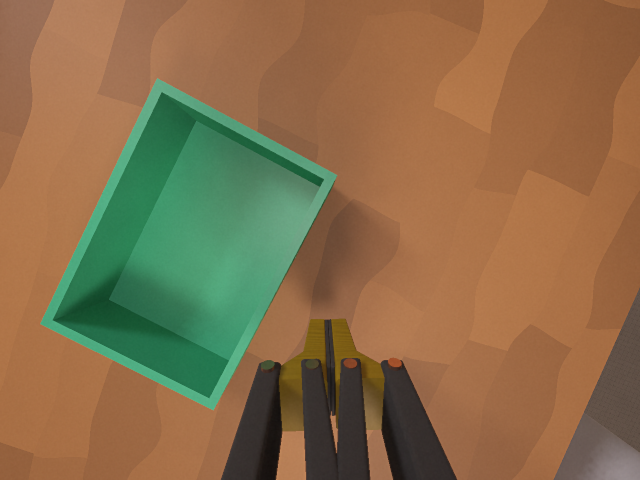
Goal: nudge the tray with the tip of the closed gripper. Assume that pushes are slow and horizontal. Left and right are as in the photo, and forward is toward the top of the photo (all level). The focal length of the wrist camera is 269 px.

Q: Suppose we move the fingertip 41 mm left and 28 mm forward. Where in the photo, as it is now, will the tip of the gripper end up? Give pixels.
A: [239, 281]

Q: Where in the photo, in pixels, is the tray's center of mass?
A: [207, 246]

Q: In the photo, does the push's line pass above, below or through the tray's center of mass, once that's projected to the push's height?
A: Through it

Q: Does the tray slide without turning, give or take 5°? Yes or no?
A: Yes
